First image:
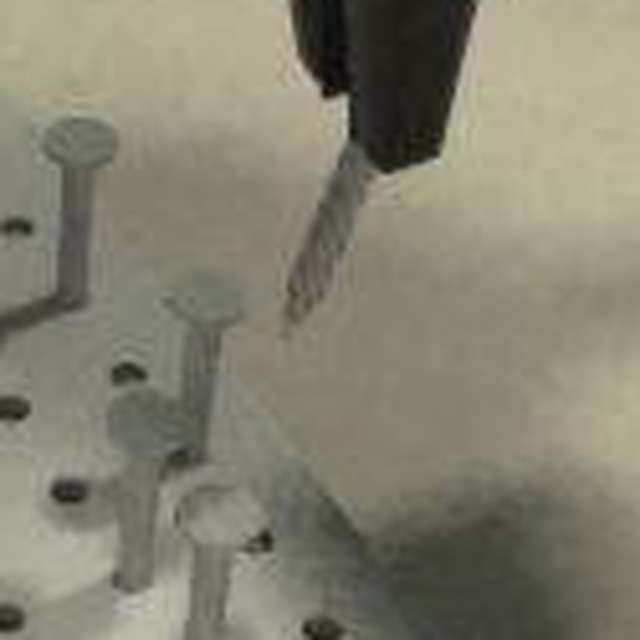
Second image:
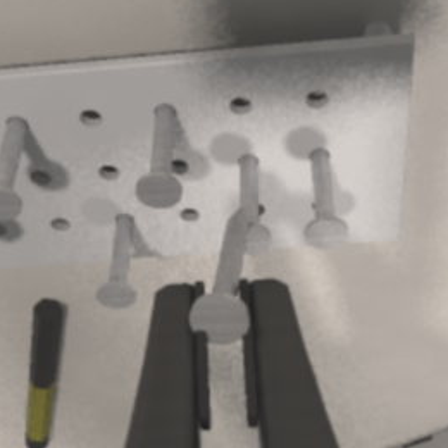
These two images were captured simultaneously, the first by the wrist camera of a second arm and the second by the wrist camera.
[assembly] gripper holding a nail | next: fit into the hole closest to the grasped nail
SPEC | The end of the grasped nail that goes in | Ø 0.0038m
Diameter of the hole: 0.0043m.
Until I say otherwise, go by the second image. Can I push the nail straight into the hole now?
Not yet. Swing the nail's rear end 5° to the right and 18° further from the camera, pivoting on its tip. Then push it straight in.
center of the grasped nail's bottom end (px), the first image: (285, 338)
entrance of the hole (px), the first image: (253, 540)
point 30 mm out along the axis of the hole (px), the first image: (289, 311)
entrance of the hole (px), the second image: (240, 106)
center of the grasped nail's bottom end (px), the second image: (241, 208)
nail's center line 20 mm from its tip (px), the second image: (228, 271)
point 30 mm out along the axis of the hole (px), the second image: (241, 222)
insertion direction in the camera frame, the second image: [-0.02, -0.80, 0.60]
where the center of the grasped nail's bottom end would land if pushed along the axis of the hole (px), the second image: (240, 106)
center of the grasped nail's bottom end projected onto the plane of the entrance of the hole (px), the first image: (253, 540)

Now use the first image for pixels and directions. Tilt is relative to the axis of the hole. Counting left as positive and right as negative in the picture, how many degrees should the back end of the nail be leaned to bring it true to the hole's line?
13°
